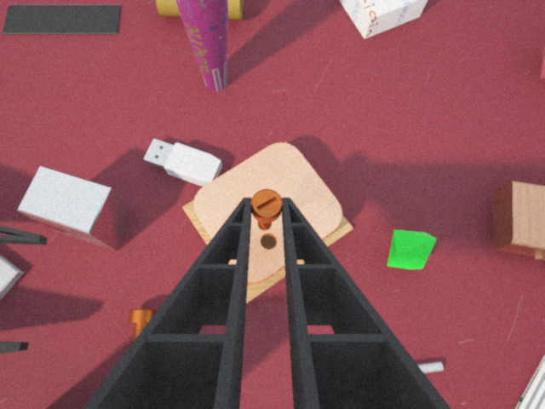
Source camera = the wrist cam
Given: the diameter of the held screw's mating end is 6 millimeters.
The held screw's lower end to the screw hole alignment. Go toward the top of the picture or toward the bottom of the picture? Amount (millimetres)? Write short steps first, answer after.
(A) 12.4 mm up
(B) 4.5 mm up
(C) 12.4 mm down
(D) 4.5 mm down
Tip at [264, 224], screw hole at [268, 241]
Gap along the axis ≈ 11.8 mm
Pushed straight in, it lands at [264, 231]
Its miss has a component of 10.1 px toward the top of the picture
Scale that way ≈ 2.23 px/mm
Offset = 10.1 / 2.23 = 4.5 mm
So: D
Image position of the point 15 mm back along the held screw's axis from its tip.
[265, 213]
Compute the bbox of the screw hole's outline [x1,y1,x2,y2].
[260, 232, 277, 249]
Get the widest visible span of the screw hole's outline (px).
17 px
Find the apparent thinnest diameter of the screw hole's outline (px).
16 px
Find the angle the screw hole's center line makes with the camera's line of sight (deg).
13 degrees
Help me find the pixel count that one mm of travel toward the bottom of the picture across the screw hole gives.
2.2
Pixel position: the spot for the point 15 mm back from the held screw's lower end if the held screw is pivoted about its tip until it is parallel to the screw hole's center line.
[264, 213]
